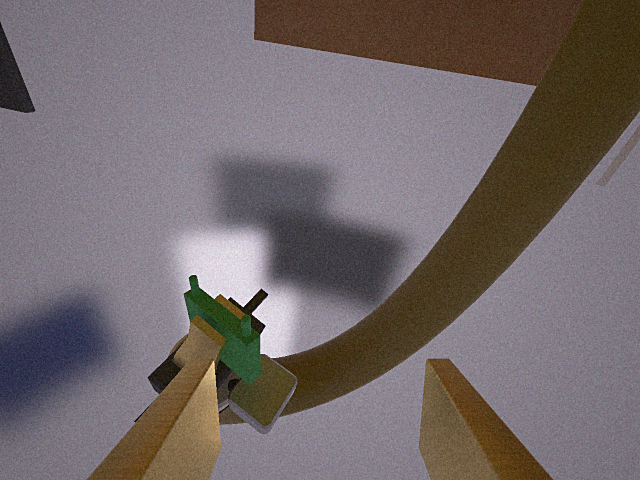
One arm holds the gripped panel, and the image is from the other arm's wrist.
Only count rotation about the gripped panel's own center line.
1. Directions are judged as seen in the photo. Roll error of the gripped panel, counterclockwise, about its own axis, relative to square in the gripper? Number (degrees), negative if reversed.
-6

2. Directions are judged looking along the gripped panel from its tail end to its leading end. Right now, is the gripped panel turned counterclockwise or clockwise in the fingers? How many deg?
6° counterclockwise

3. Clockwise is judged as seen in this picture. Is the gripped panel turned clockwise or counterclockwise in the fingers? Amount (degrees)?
6° clockwise

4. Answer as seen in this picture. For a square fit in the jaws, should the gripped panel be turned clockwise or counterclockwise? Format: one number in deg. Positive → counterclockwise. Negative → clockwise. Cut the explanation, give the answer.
+6
